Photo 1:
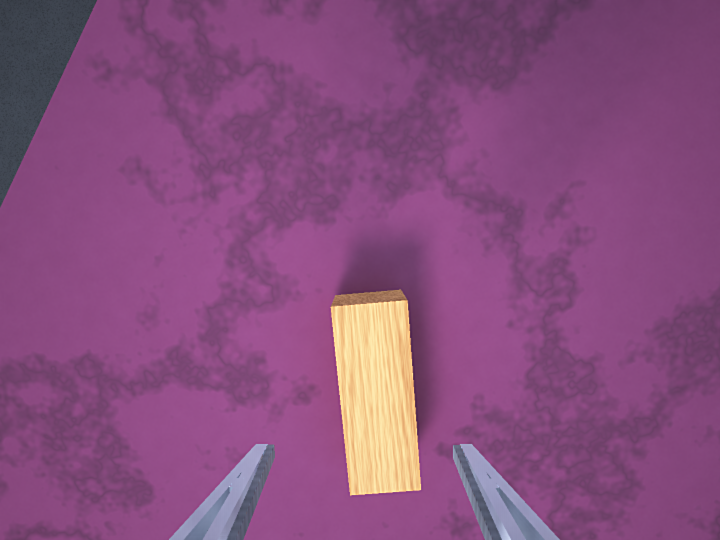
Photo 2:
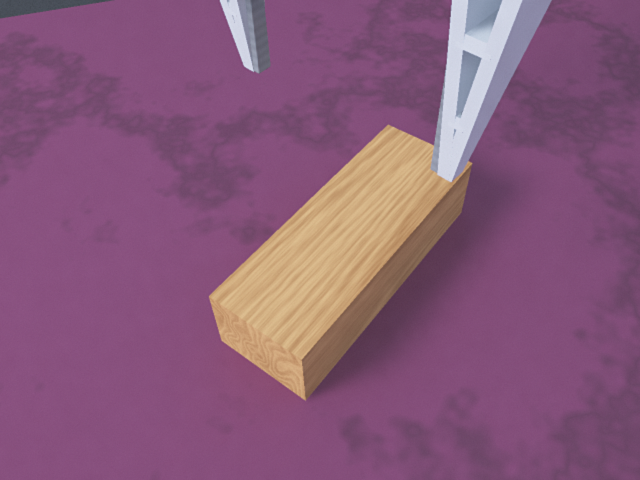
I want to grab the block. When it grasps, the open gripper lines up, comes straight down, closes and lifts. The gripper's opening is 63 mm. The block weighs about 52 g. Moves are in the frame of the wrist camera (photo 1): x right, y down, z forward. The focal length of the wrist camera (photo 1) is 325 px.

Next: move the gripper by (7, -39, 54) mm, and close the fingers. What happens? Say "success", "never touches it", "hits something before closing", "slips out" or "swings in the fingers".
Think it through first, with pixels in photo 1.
Open fingertips: (315, 318) and (436, 317)
Their height above the table: 6 mm
Way in: clear.
The fingers overlap it by 20 mm from their tips.
Width at the pads: 34 mm
Once gripped, the pads press on it head-on.
Weight: about 52 g
Center of mass: (376, 388), 35 mm horizontally from the middle of where it's gripped
The pads can hold that.
Answer: success

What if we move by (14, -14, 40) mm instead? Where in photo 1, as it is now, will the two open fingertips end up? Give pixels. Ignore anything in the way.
(326, 375) and (459, 375)

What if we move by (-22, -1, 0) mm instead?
(214, 448) and (391, 448)
